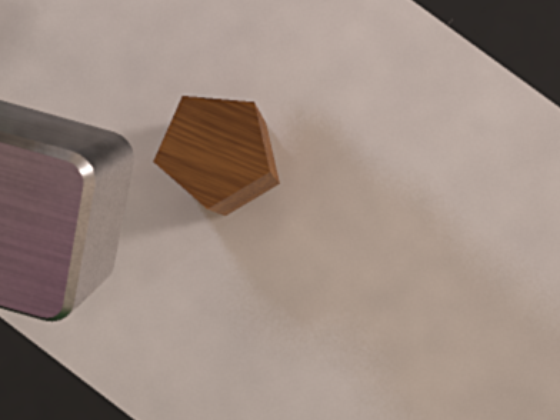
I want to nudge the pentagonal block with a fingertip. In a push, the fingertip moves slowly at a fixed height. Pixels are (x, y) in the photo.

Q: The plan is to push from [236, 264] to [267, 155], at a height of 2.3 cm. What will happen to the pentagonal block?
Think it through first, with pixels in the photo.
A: In the photo, it goes mostly up.
The center of mass is at [222, 155].
The push's line passes right of the center of mass.
Pushing up, right of the center of mass, turns it counterclockwise.
Answer: It slides, and turns counterclockwise by about 35° (seen from above).
